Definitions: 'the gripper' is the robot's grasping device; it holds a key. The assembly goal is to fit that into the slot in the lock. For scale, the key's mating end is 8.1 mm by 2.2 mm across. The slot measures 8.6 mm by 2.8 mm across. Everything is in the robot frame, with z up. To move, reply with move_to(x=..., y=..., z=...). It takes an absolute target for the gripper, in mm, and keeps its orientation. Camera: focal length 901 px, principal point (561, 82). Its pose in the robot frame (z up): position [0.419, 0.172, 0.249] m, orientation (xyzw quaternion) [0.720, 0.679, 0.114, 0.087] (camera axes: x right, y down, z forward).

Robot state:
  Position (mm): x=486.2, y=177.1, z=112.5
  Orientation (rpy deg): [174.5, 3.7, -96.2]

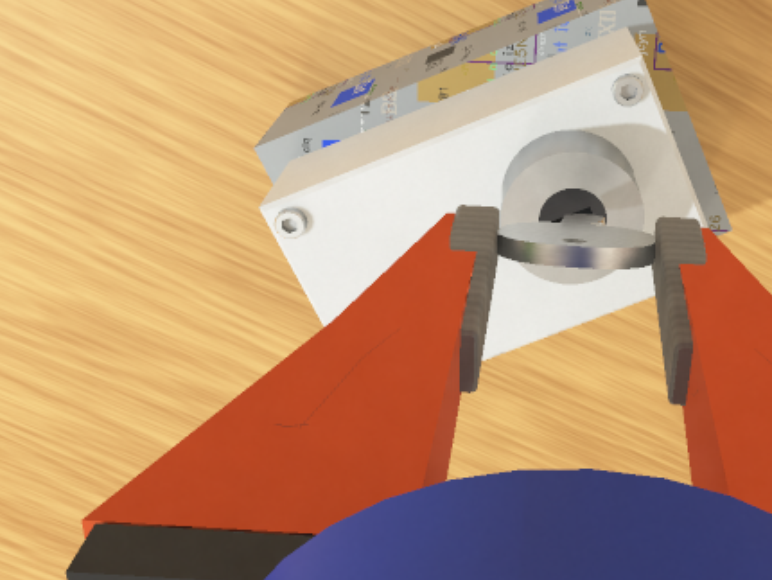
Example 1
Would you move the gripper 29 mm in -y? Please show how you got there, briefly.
Now at x=486.2, y=177.1, z=112.5
Move by x=0.0, y=-29.0, z=0.0
x: 486.2 + 0.0 = 486.2
y: 177.1 - 29.0 = 148.1
z: 112.5 + 0.0 = 112.5
Answer: move_to(x=486.2, y=148.1, z=112.5)

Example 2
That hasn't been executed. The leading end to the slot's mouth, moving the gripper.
move_to(x=488.7, y=174.7, z=106.7)
